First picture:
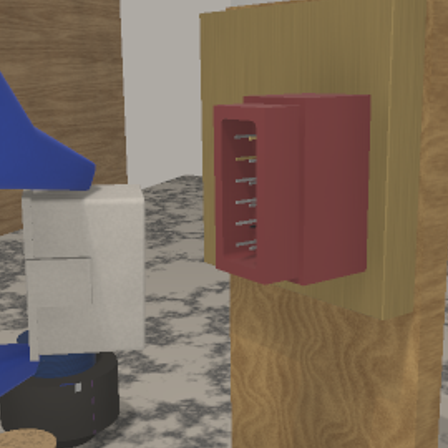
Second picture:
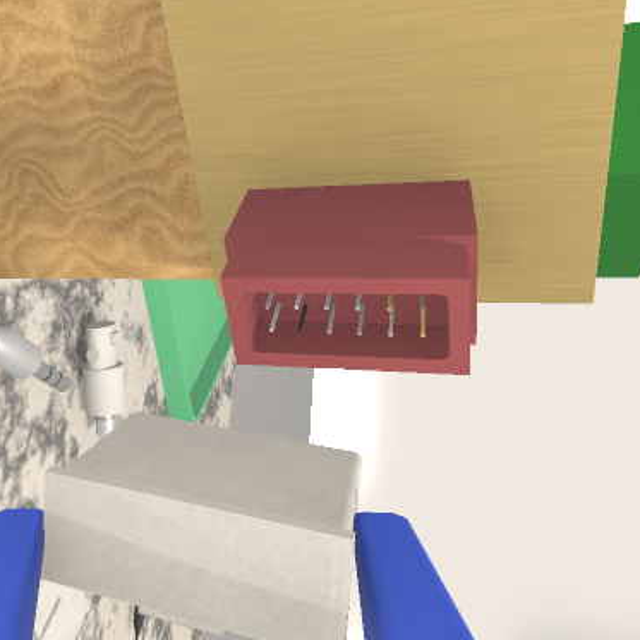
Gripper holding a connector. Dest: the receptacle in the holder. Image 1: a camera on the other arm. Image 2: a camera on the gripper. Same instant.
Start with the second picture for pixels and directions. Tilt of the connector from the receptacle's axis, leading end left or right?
Right

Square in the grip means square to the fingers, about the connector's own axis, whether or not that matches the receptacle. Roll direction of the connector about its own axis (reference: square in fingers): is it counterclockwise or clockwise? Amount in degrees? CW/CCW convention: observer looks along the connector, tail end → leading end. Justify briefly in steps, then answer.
Across its leading end, its midline runs from (129, 450) to (359, 497)
Square in the fingers, that would run from (129, 457) to (359, 489)
So it's rolled about 4° clockwise
So: Clockwise, 4°

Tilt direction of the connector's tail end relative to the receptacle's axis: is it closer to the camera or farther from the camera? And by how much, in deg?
Closer, 26°

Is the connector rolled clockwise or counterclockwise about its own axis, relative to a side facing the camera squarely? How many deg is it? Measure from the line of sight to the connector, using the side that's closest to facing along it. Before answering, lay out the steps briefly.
Across its leading end, its midline runs from (129, 450) to (359, 497)
Square to the camera, that would run from (142, 405) to (342, 546)
So it's rolled about 26° counterclockwise
So: Counterclockwise, 26°

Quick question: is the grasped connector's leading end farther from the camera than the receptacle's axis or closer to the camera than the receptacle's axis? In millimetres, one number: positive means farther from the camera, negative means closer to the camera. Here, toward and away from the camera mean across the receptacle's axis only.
8.6

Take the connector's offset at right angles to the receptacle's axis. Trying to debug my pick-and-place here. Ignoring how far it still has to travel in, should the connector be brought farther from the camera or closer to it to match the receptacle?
Closer

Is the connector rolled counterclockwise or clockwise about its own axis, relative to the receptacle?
Clockwise

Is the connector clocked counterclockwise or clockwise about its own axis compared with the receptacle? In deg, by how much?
Clockwise, 7°

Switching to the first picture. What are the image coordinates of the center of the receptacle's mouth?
(238, 193)

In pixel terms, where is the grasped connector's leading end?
(142, 267)

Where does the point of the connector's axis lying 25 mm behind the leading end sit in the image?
(38, 270)

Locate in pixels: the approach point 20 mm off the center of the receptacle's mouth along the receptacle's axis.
(177, 202)

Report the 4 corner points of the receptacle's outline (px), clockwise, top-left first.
(221, 118), (256, 121), (256, 269), (223, 259)

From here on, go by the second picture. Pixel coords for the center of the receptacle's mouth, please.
(342, 325)

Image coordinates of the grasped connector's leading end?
(238, 472)

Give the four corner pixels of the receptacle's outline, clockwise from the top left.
(239, 292), (449, 294), (450, 360), (250, 352)

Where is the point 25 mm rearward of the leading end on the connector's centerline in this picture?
(190, 550)

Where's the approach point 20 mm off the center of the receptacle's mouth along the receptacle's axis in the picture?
(330, 396)

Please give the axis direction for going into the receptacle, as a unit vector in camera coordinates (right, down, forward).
[0.28, -0.49, 0.83]

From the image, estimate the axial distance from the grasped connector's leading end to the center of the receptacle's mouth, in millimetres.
34.0 mm

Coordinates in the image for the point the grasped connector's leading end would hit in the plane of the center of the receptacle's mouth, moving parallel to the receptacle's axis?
(275, 343)

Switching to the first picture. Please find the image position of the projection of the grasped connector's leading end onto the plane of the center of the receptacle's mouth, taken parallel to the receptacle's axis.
(250, 247)
